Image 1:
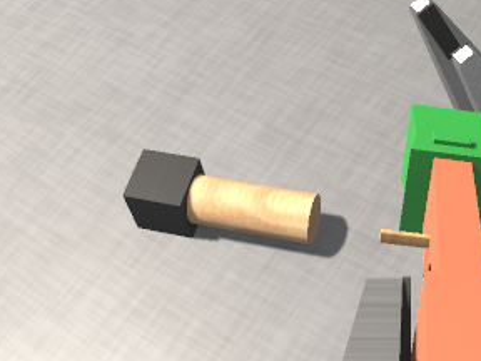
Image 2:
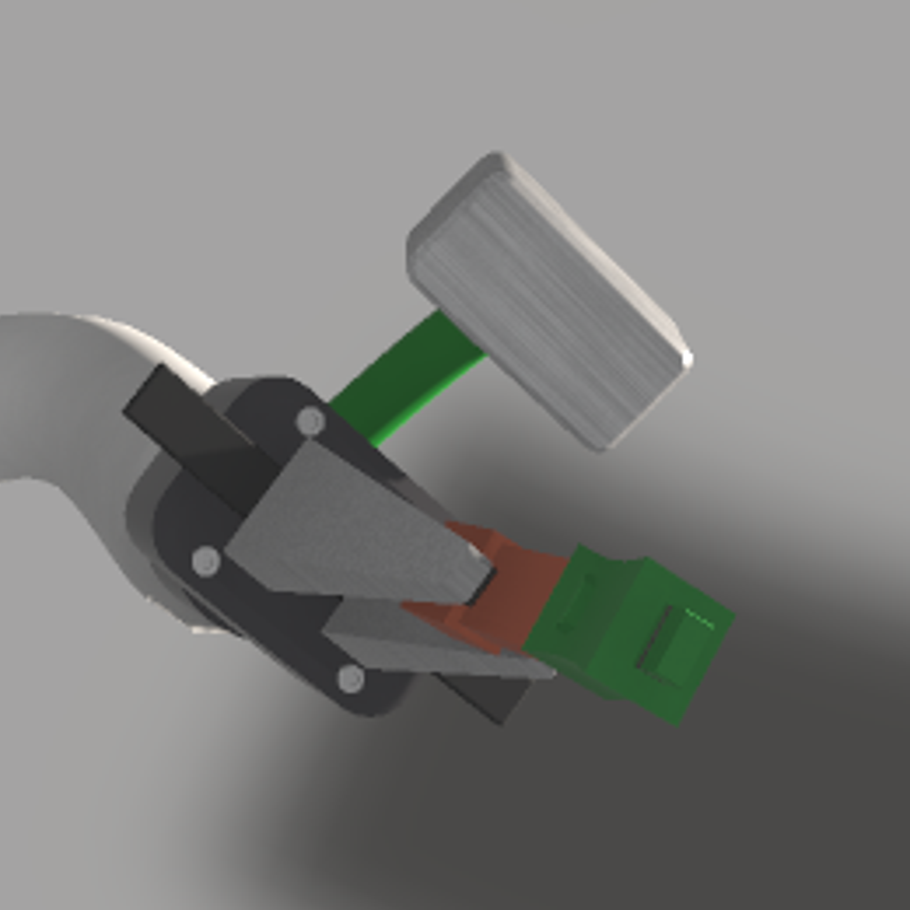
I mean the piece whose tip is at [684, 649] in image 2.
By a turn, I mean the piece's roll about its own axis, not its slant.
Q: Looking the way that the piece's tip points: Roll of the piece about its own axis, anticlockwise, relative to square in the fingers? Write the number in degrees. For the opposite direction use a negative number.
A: -7.7
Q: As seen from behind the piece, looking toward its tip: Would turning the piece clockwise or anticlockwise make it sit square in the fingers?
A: Anticlockwise
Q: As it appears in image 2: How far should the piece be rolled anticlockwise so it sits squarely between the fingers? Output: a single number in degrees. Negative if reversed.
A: -7.7
